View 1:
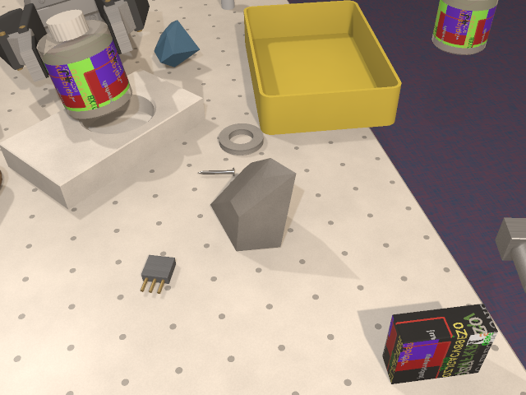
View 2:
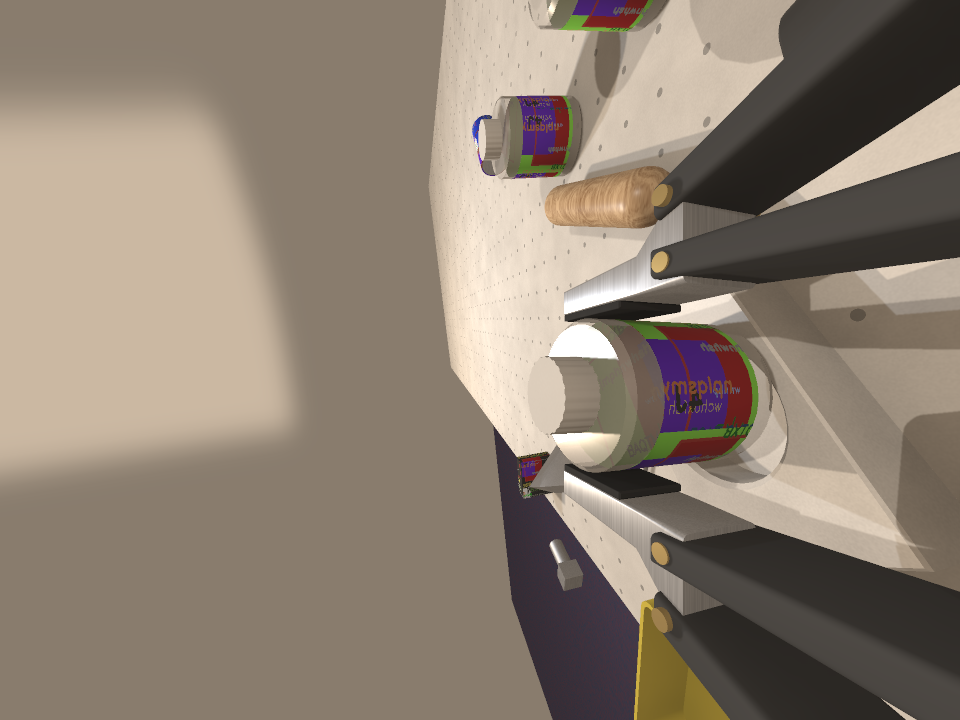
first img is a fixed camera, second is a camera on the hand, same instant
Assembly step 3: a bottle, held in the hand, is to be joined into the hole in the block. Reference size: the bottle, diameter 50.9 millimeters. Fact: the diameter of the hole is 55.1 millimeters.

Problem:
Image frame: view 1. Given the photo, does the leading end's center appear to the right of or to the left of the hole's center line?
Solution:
left
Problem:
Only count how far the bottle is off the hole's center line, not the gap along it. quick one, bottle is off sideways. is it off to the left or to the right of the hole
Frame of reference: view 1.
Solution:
to the left
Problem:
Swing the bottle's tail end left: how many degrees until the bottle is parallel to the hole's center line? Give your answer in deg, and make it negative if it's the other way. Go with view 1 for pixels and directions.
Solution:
-8.0
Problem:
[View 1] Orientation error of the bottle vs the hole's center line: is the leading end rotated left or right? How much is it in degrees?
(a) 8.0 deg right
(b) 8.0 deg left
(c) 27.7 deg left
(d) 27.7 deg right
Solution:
a
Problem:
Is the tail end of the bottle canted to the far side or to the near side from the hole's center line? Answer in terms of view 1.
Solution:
far side
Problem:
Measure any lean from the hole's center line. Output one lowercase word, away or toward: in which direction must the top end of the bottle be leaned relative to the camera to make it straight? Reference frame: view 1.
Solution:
toward
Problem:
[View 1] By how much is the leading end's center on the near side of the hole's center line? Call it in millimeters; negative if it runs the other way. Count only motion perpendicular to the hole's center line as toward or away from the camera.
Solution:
-4.5
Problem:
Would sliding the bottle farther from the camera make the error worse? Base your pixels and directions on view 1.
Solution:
Yes
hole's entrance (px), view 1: [117, 111]
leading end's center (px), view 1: [100, 103]
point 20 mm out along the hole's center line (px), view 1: [112, 88]
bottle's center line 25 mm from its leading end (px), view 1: [88, 73]
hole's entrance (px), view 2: [709, 413]
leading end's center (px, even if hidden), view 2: [701, 391]
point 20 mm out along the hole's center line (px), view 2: [665, 421]
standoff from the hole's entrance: 6.8 mm
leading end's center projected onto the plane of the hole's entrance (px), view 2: [717, 388]
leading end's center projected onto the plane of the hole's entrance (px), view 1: [102, 110]
